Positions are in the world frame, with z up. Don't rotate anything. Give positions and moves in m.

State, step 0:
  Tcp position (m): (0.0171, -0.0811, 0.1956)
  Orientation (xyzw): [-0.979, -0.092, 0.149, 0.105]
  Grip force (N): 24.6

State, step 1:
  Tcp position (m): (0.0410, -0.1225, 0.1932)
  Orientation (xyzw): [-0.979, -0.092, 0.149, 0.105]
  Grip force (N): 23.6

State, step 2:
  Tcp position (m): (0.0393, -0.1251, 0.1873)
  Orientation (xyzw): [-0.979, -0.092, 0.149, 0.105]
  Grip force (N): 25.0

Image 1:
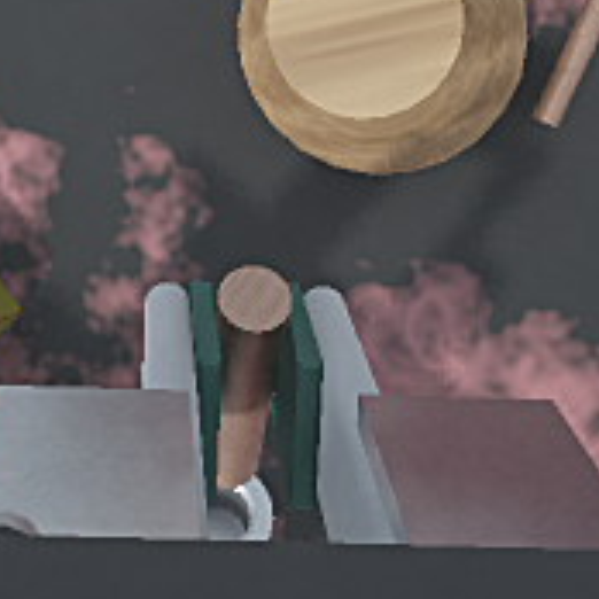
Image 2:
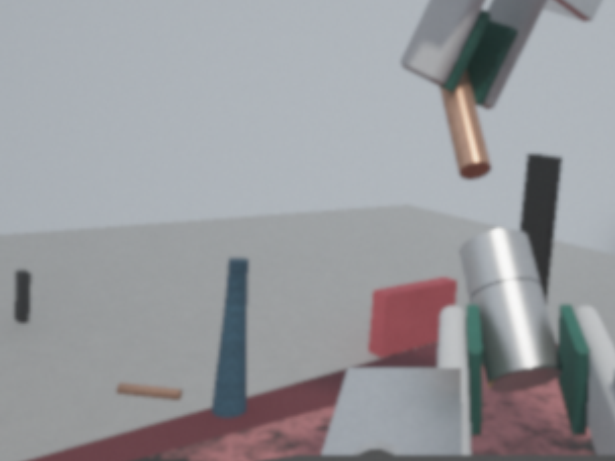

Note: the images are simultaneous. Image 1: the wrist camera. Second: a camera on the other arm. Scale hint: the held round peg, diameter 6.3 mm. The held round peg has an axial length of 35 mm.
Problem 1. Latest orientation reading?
[-0.979, -0.092, 0.149, 0.105]

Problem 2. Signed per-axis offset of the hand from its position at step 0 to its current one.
(0.0222, -0.0440, -0.0083)
